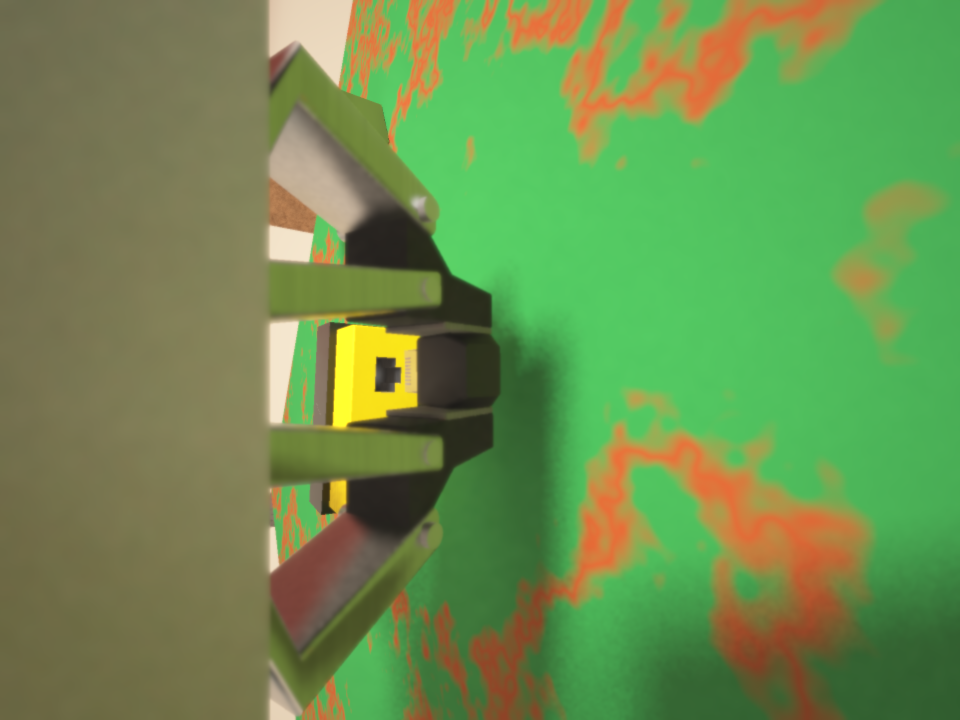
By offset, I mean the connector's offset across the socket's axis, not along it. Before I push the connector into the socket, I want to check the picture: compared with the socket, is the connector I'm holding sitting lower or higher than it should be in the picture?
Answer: higher
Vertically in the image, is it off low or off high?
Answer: High
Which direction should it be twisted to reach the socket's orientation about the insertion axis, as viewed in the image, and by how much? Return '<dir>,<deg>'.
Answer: clockwise,3
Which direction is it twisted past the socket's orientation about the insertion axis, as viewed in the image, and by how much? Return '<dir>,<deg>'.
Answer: counterclockwise,3
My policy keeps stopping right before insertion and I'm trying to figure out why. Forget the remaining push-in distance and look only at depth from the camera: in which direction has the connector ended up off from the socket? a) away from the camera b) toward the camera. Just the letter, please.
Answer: b
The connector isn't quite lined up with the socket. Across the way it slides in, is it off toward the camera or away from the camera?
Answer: toward
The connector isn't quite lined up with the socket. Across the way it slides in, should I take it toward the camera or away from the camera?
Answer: away
